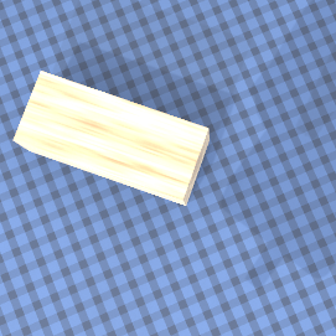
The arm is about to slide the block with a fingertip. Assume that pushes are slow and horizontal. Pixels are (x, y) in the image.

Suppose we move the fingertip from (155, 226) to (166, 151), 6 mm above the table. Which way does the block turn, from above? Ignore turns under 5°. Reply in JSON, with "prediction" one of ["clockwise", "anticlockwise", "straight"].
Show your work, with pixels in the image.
In the image, it goes mostly up.
The center of mass is at (115, 140). Projected to the push's height, it's at (118, 143).
The push's line passes right of the center of mass.
Pushing up, right of the center of mass, turns it counterclockwise.
Answer: {"prediction": "anticlockwise"}
